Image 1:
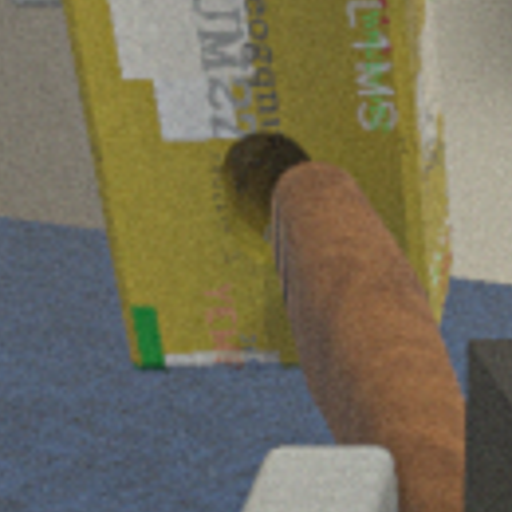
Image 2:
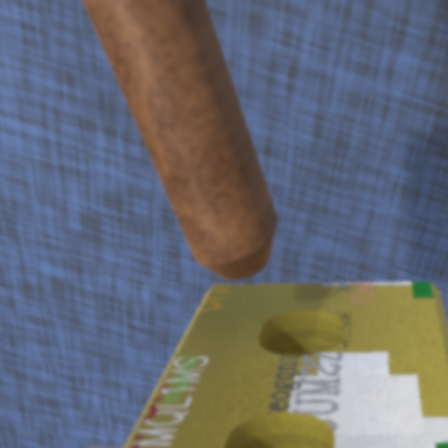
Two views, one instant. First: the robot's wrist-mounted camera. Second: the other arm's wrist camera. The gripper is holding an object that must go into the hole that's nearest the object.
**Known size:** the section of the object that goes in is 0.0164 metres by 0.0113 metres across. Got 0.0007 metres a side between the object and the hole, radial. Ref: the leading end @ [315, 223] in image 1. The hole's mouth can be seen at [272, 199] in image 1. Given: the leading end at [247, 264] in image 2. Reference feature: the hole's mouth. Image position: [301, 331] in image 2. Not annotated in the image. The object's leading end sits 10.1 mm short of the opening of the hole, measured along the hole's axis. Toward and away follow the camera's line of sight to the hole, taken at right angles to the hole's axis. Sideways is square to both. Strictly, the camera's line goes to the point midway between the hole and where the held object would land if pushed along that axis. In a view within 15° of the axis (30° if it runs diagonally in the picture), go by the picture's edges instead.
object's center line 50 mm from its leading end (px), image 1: [354, 312]
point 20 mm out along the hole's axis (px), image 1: [244, 247]
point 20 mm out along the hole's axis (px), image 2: [290, 189]
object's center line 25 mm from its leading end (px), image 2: [170, 64]
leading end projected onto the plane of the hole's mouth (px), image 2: [255, 331]
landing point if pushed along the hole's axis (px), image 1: [326, 200]
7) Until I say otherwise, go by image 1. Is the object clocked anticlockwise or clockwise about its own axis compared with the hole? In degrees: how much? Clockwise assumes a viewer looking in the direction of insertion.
clockwise, 6 deg
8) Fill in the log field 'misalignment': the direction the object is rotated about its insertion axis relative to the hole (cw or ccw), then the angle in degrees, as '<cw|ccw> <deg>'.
cw 6
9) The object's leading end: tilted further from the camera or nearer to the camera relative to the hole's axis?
further
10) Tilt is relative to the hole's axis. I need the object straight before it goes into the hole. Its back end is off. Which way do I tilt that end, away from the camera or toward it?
Away from the camera.
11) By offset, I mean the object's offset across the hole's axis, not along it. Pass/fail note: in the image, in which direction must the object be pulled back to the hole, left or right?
Left
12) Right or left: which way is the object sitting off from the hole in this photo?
right
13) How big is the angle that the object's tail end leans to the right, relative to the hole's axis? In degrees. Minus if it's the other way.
7
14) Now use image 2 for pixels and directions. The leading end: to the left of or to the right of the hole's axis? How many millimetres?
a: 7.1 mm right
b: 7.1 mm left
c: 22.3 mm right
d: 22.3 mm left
b
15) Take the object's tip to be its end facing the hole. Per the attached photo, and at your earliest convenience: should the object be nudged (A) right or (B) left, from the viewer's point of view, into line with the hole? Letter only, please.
A
